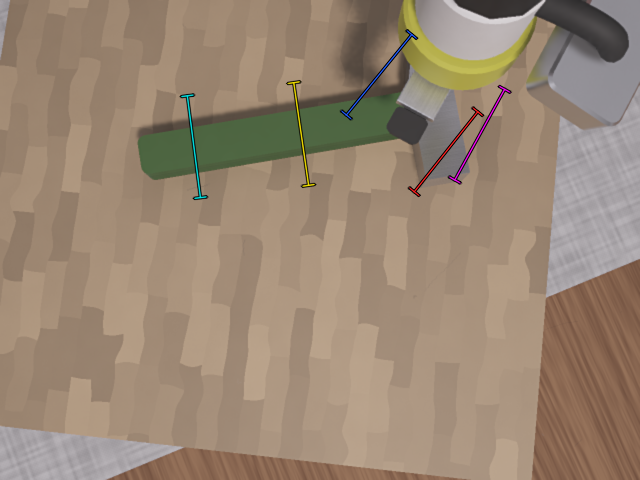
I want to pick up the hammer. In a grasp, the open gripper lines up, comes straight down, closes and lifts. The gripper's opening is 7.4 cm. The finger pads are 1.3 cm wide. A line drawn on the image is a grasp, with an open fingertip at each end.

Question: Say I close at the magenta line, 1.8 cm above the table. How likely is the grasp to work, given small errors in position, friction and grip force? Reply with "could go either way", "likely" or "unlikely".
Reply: unlikely

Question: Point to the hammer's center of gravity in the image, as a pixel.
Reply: (416, 117)
